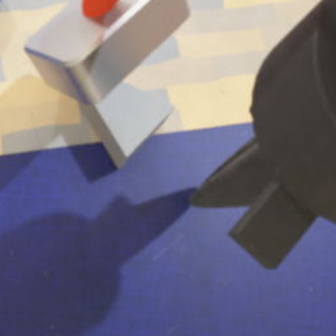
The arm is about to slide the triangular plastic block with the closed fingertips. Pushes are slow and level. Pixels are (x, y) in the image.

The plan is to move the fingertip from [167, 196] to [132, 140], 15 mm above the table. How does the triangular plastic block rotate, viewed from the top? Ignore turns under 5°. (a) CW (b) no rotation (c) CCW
b
